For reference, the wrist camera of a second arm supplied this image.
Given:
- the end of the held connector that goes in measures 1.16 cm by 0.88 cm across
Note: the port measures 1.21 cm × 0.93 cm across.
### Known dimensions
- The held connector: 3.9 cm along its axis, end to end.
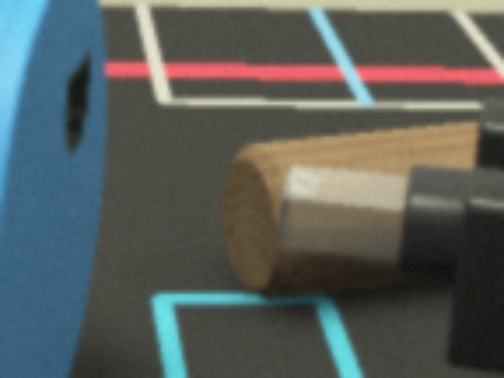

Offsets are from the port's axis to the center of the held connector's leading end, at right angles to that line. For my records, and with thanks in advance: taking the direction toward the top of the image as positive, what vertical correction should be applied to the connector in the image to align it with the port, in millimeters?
+10.6 mm

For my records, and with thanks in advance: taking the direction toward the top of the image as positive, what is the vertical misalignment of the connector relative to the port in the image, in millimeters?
-10.6 mm

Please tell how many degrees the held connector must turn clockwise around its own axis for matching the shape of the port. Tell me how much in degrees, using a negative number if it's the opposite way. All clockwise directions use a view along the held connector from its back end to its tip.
0

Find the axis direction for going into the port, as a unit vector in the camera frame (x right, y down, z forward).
[-0.98, -0.11, 0.17]

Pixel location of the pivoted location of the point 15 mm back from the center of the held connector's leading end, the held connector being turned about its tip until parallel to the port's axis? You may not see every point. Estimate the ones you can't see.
(404, 218)

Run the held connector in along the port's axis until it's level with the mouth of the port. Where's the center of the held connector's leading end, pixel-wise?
(77, 181)

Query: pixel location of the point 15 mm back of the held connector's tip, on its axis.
(404, 218)

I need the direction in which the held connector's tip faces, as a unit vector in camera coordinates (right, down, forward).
[-0.98, -0.11, 0.17]

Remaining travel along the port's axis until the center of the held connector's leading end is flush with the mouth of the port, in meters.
0.0268 m

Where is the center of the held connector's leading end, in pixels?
(284, 204)

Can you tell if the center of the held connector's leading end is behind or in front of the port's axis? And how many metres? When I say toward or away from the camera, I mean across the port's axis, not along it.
Can't tell exactly from this view: somewhere between 0.0030 m in front and 0.0070 m behind. A closer look or another angle would help.
